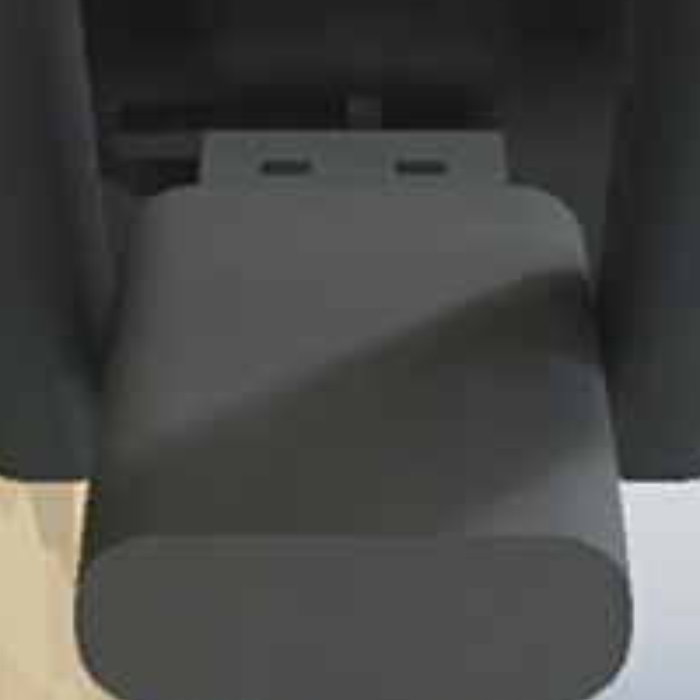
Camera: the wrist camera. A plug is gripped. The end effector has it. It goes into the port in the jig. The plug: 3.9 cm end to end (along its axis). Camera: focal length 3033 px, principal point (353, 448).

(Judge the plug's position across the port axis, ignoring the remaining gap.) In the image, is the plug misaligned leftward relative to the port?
No
